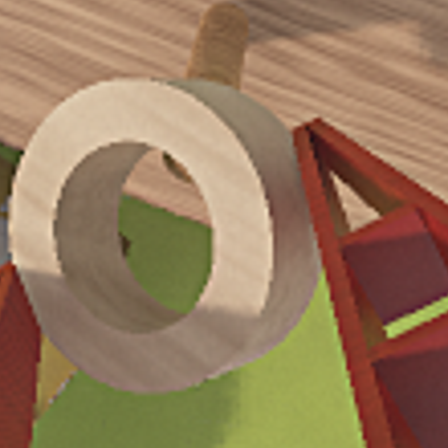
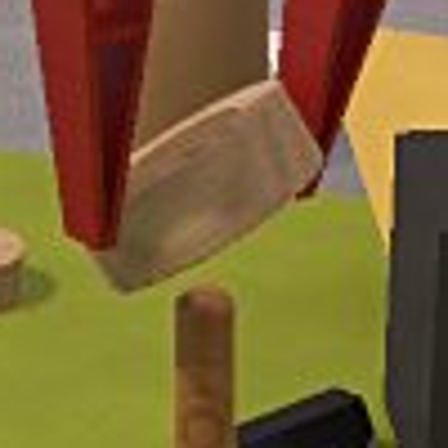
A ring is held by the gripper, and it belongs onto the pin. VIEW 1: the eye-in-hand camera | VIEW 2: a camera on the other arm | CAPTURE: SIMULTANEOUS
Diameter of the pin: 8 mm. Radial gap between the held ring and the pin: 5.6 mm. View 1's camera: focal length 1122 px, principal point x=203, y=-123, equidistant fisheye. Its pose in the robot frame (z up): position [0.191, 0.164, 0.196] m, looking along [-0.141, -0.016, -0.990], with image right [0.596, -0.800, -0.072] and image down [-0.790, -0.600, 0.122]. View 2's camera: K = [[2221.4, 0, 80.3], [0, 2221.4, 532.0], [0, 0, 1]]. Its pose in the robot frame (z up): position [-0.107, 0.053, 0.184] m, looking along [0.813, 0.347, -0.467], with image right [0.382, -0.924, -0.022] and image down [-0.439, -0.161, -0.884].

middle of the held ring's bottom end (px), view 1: x=191, y=226
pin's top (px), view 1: x=195, y=157
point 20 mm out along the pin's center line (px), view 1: x=179, y=231
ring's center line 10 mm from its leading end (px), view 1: x=136, y=236
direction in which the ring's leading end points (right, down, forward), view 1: [0.53, 0.16, 0.83]
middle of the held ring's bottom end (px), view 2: x=217, y=224
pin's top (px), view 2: x=205, y=291
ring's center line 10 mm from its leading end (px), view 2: x=175, y=157
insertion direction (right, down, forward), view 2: [0.02, 0.88, 0.47]
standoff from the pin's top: 10.6 mm
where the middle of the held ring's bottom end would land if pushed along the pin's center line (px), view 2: x=216, y=302
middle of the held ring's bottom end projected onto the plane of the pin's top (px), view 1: x=199, y=188
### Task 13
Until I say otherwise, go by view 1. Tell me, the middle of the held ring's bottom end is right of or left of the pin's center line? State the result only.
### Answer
right
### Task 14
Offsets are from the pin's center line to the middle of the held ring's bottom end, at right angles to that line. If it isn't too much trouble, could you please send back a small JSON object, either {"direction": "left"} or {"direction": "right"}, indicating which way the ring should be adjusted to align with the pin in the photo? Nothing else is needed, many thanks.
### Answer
{"direction": "left"}
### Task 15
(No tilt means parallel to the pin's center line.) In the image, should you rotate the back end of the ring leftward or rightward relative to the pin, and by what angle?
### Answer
Rightward, 30.6°
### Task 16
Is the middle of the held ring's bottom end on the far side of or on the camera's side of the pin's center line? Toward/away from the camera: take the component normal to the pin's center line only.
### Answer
far side
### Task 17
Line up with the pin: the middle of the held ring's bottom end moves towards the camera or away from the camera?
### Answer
towards
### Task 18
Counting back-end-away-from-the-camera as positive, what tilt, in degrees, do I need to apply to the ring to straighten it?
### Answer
11.3 degrees
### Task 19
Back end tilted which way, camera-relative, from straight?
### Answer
Toward the camera.
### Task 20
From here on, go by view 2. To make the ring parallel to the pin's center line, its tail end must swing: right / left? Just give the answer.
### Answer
right
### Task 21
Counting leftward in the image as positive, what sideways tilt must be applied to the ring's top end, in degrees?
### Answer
-31.6°
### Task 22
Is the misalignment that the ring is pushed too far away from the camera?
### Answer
No
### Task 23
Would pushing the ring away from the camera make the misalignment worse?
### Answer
No
